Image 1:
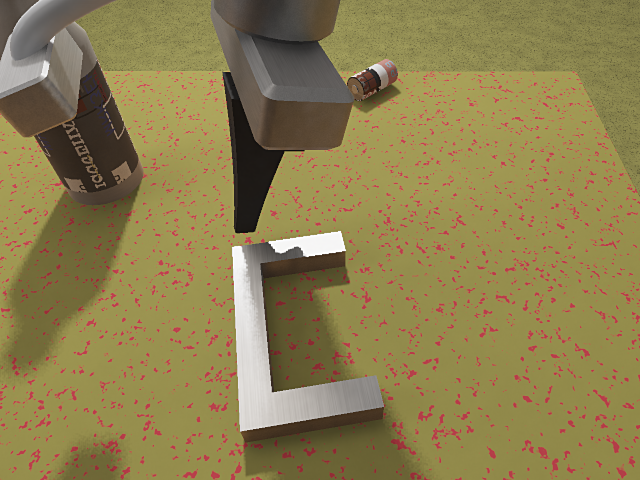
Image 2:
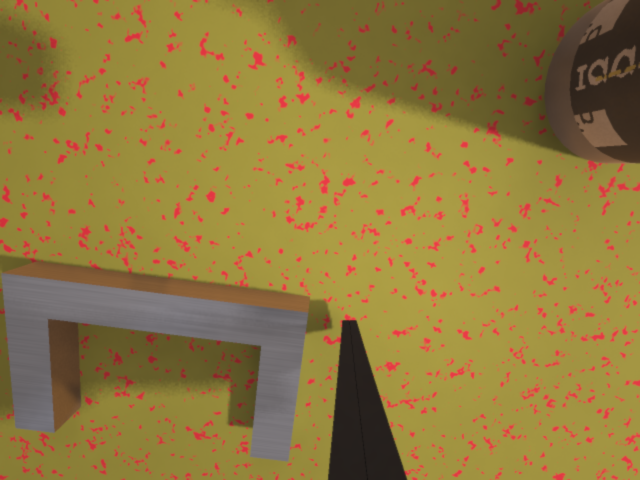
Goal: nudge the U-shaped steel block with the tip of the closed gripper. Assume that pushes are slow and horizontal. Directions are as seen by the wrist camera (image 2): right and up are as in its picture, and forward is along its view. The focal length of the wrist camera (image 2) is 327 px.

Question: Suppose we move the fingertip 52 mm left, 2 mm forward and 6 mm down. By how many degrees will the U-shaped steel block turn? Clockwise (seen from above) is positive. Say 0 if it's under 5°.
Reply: 0

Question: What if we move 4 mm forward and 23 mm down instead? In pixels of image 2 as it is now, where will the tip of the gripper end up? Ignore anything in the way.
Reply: (347, 375)

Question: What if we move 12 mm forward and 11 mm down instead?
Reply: (346, 345)

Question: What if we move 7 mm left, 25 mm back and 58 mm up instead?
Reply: (336, 199)
